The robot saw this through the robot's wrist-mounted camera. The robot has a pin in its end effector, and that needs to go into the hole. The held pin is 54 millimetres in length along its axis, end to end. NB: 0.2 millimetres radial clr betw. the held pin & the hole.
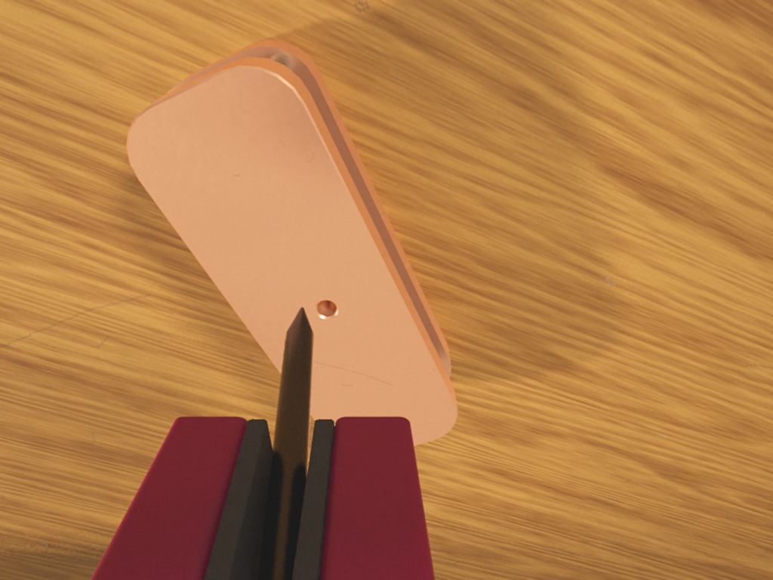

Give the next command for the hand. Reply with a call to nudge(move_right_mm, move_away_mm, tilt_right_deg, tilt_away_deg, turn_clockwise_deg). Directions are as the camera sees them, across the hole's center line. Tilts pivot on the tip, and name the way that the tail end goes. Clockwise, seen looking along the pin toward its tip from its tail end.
nudge(4.5, 23.4, -5, -3, 0)
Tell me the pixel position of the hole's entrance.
[326, 309]
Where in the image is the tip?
[302, 308]
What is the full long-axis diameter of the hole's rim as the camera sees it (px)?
20 px
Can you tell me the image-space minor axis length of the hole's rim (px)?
16 px
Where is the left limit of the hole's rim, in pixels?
[316, 307]
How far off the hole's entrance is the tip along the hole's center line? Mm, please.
32.2 mm
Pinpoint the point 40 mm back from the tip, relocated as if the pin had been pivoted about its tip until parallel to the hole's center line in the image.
[247, 556]
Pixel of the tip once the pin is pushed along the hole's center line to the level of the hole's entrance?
[322, 216]
